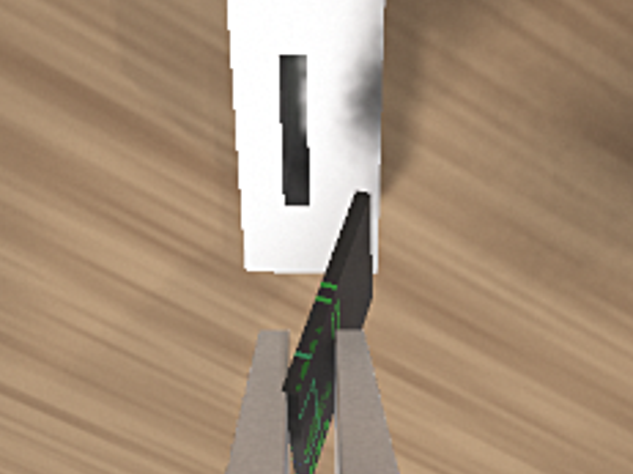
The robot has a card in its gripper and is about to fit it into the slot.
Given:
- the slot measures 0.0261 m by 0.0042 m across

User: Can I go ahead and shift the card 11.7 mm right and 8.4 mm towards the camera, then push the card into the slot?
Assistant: Not yet. That move goes the wrong way. Swing the card's rear end 13° right and 17° towards the camera, pivoting on its leading end. Shift the card 11.7 mm left and 8.4 mm towards the camera. Then slide it straight in.
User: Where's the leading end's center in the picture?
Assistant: (365, 245)
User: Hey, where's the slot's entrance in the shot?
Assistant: (294, 133)
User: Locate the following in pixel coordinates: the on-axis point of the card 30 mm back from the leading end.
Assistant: (301, 427)
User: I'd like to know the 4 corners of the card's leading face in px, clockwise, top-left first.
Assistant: (355, 189), (371, 192), (373, 296), (359, 293)
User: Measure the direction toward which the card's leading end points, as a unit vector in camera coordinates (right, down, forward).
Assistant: [0.29, -0.77, 0.57]
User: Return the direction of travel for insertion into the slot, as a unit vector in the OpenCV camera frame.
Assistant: [0.06, -0.59, 0.80]
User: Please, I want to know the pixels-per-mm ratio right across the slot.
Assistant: 6.7
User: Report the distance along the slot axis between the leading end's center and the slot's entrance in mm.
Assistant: 15.1 mm
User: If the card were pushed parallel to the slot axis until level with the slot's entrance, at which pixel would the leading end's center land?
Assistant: (367, 187)
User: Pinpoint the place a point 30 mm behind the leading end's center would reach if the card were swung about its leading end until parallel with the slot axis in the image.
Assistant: (359, 394)
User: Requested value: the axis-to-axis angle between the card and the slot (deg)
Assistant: 21°
